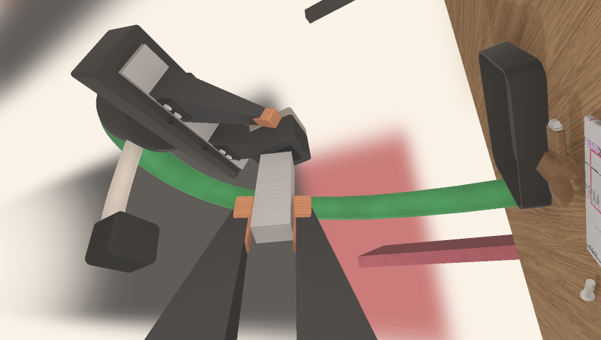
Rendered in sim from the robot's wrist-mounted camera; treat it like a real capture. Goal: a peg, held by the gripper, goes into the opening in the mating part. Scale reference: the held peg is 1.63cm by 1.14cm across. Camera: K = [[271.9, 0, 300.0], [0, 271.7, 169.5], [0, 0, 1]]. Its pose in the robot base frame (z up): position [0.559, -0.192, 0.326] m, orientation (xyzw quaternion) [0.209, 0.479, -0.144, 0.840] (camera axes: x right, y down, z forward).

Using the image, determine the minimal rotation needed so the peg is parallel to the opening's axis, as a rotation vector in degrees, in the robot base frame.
[2, -3, -15]
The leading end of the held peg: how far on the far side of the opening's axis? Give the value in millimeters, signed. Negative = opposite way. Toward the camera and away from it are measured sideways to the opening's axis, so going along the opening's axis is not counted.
-1
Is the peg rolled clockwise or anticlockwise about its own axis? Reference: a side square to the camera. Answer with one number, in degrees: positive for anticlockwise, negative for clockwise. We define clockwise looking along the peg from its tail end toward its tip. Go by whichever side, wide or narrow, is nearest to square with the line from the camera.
13.3
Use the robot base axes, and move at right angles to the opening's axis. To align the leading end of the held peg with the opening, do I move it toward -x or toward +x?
+x
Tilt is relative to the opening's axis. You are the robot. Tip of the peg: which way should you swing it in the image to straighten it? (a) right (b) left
b
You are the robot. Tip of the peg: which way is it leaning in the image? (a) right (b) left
a
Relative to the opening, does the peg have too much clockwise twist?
Yes.
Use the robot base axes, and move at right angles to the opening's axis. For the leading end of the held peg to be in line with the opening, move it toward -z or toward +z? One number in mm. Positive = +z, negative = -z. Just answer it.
-1
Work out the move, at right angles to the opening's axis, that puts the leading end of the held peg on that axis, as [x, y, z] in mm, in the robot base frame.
[2.1, -0.2, -1.2]
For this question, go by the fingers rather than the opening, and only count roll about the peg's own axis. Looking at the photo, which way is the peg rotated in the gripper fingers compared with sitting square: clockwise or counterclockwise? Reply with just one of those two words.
counterclockwise
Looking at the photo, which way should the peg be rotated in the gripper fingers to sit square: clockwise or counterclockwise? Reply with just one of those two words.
clockwise
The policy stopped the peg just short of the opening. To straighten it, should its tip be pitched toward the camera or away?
Its tip should be pitched toward the camera.
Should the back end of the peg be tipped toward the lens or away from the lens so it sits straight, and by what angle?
Away from the lens, 14.4°
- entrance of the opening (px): (281, 157)
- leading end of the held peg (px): (277, 161)
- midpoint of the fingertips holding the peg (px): (274, 201)
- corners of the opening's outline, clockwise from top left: (260, 157), (290, 144), (302, 158), (273, 169)
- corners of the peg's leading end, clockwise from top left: (260, 154), (291, 151), (294, 167), (265, 170)
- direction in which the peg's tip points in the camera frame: [-0.02, -0.65, 0.76]
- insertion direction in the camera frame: [-0.12, -0.82, 0.57]
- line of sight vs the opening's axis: 52.5°
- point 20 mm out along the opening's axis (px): (284, 188)
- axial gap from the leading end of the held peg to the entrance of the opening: 3 mm
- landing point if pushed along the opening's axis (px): (277, 156)
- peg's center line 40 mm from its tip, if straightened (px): (284, 231)
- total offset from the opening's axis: 2 mm
